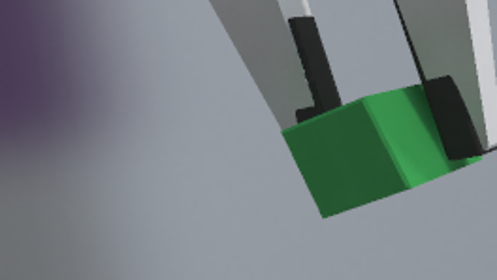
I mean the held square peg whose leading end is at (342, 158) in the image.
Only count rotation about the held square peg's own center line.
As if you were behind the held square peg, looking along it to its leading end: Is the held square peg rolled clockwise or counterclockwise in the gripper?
clockwise
